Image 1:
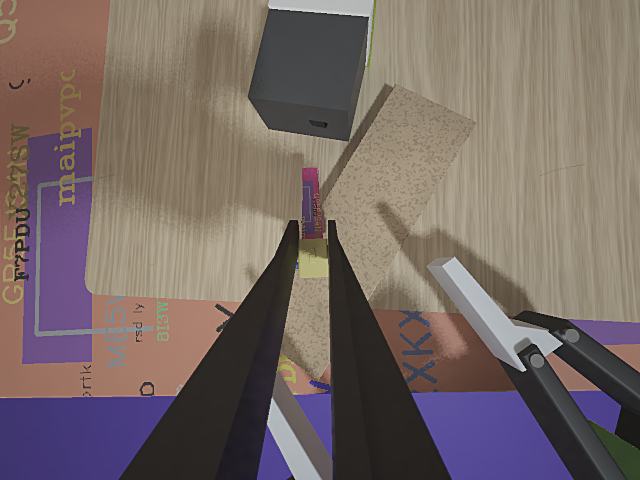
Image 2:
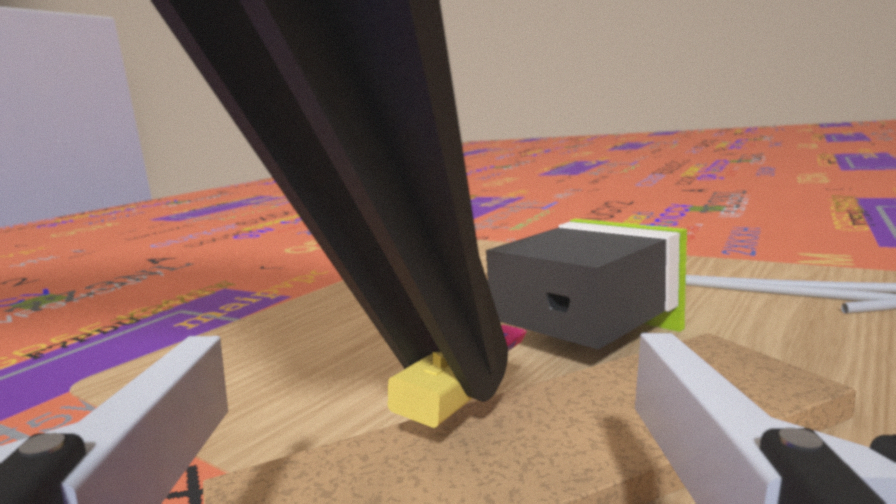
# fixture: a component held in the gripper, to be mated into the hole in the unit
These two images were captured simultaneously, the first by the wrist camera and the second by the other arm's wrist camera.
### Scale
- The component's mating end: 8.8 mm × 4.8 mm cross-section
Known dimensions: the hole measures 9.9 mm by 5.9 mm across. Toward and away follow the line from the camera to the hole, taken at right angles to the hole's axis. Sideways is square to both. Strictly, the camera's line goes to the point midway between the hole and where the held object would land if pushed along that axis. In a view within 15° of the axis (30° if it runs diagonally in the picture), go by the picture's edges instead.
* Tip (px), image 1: (310, 169)
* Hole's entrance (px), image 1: (318, 124)
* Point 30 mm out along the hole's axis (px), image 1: (306, 178)
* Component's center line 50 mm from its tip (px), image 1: (313, 261)
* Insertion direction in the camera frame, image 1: [0.22, -0.98, 0.04]
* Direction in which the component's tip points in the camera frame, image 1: [-0.05, -0.99, 0.15]
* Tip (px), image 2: (514, 333)
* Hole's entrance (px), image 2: (558, 303)
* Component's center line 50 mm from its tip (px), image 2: (431, 389)
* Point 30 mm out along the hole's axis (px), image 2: (500, 329)
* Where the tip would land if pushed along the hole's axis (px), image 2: (558, 313)
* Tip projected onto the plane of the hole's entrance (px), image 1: (319, 128)
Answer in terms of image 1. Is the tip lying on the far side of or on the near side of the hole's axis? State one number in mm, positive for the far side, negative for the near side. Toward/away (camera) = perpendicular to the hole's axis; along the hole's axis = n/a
3.6
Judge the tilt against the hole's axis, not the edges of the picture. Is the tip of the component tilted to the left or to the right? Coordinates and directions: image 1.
The tip is tilted to the left.
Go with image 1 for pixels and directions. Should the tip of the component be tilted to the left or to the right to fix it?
The tip should be tilted to the right.
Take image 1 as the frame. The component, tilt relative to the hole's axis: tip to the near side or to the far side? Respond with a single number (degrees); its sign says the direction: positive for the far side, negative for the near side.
8
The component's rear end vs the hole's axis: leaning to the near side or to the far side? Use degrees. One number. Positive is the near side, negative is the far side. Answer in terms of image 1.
8
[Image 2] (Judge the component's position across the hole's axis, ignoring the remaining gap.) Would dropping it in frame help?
No
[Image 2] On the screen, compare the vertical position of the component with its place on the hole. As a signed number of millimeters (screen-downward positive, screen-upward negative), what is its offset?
+3.1 mm
